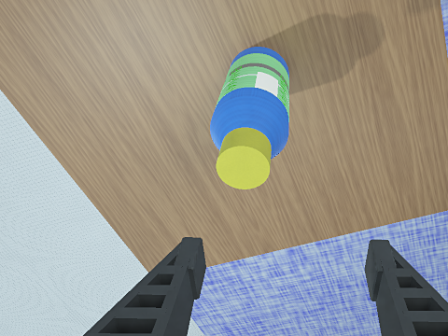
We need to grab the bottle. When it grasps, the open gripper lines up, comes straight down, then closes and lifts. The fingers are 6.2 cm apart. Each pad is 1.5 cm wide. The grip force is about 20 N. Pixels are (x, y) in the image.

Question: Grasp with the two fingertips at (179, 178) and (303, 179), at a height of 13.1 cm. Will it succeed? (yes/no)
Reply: no
